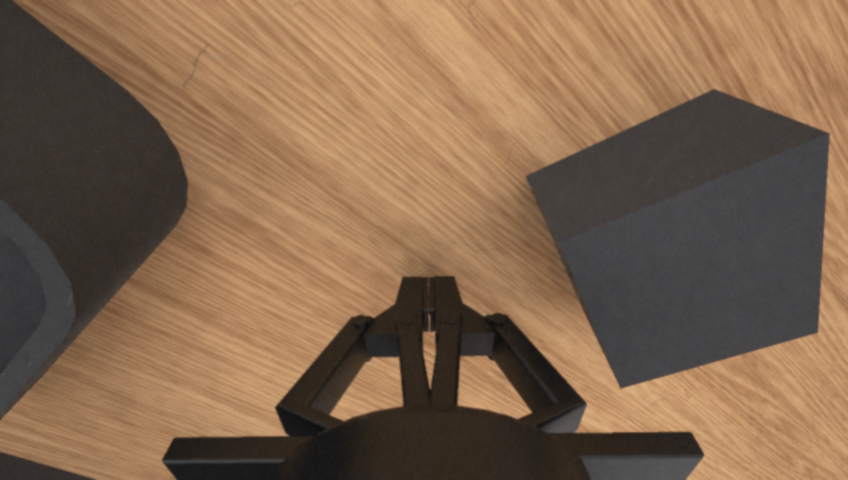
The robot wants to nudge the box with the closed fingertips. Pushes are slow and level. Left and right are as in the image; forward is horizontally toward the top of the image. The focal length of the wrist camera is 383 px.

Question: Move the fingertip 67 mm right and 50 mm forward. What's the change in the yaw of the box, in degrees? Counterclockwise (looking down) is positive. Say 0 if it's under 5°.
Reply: -46
